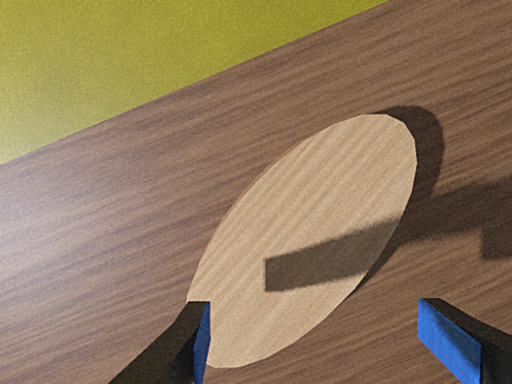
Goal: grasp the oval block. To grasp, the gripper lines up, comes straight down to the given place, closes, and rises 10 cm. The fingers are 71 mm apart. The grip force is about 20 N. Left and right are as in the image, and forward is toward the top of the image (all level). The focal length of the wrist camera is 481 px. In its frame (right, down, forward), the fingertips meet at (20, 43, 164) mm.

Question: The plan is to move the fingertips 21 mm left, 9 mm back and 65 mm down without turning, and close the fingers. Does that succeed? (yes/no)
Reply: no

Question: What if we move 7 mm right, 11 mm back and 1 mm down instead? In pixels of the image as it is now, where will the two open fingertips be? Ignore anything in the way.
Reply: (230, 350) and (435, 347)

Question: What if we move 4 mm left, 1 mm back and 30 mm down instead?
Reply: (206, 298) and (382, 295)

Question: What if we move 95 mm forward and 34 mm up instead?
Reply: (198, 3) and (472, 3)

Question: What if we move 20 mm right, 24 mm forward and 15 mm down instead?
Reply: (267, 242) and (457, 240)

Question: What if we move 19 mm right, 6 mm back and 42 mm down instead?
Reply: (262, 301) and (426, 299)

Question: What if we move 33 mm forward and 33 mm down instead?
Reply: (215, 213) and (390, 211)

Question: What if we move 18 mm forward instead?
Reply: (210, 268) and (419, 266)
